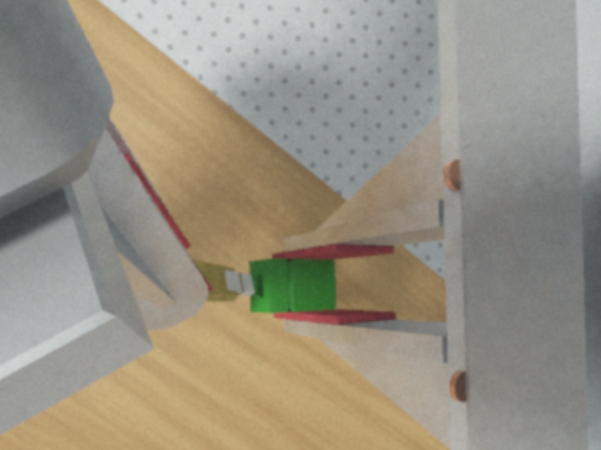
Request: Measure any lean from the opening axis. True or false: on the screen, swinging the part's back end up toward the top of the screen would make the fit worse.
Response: True

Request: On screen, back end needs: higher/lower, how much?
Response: Lower, 8°

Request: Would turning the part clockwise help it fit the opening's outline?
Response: Yes.

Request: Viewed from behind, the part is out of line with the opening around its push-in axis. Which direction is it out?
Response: Counterclockwise

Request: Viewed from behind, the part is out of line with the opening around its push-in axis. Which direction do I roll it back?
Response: Clockwise
